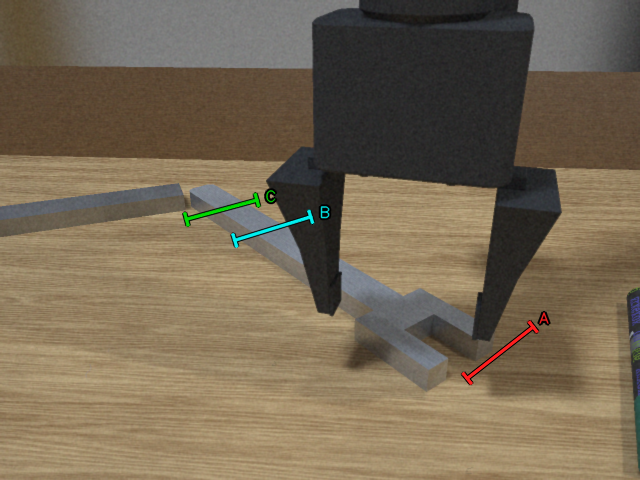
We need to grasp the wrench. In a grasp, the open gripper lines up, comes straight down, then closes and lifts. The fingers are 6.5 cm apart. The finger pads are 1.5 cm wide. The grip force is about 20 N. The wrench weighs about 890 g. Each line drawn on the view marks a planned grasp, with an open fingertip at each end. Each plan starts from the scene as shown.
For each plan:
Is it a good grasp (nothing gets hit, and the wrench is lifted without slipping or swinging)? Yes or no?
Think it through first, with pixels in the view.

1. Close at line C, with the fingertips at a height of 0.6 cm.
Open fingertips: (186, 219) and (256, 200)
Way in: clear.
The fingers overlap it by 0.8 cm from their tips.
Width at the pads: 2.4 cm
Once gripped, the pads press on it head-on.
Weight: about 890 g
Center of mass: (310, 263), 12.0 cm horizontally from the middle of where it's gripped
That's more twist than the pads can resist.
Answer: No

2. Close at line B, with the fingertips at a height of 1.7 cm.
Open fingertips: (234, 240) and (310, 216)
Way in: clear.
Between the pads: nothing. They close 0.3 cm short of it.
Answer: No
